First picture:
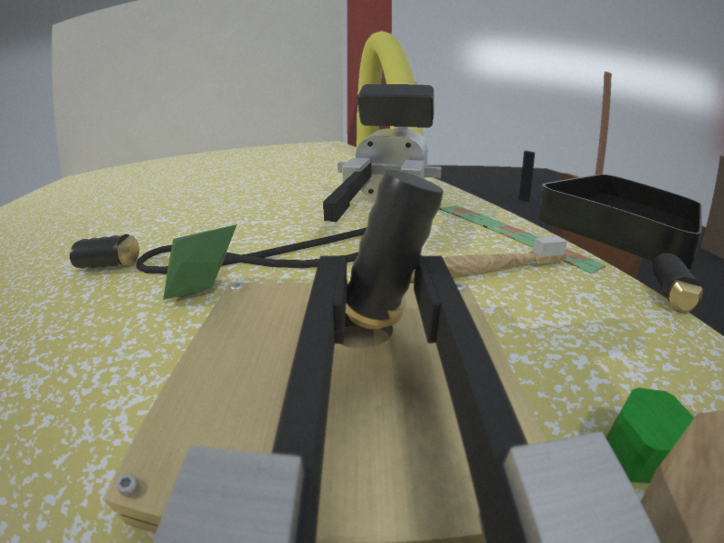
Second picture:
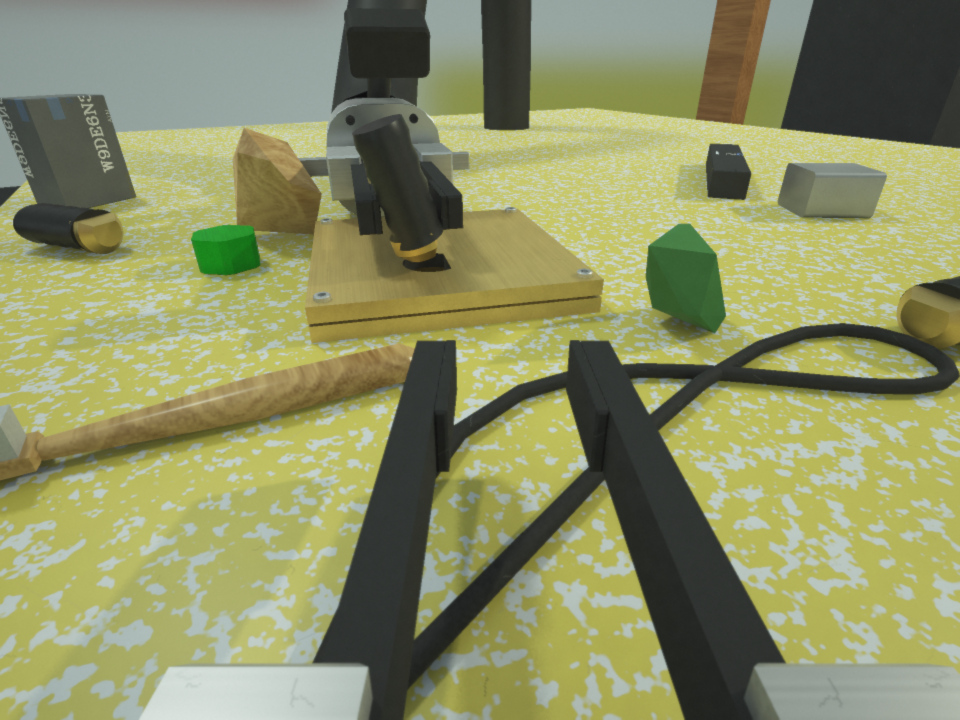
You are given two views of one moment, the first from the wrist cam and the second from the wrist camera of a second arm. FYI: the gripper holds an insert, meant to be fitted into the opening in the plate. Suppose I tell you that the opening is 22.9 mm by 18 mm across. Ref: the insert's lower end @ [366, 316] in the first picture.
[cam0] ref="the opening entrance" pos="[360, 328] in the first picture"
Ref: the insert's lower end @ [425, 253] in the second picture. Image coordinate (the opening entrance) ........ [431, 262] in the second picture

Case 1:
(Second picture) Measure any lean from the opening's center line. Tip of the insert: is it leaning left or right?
Right.

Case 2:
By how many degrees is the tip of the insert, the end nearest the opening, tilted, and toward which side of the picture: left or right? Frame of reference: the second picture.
17° to the right

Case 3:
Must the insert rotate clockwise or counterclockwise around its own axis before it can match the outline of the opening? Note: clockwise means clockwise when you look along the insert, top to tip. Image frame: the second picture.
counterclockwise

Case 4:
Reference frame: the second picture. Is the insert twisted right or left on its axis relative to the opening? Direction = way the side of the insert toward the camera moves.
left

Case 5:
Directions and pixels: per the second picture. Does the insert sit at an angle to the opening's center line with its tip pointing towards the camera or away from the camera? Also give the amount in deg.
3° away

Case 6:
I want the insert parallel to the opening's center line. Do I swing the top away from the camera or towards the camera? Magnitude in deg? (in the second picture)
3° away

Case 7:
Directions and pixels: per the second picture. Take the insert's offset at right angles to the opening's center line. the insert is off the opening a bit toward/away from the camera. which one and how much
toward, 1.4 mm

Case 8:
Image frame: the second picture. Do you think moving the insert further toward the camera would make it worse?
Yes
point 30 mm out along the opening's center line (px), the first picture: [360, 248]
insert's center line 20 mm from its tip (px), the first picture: [384, 266]
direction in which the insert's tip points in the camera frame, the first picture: [-0.29, 0.87, 0.40]
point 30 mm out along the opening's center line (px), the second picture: [426, 184]
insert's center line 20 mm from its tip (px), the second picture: [407, 205]
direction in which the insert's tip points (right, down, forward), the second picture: [0.28, 0.79, 0.54]
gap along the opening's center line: 4.1 mm
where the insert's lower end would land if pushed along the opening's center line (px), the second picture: [426, 263]
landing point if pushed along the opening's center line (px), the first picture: [366, 326]
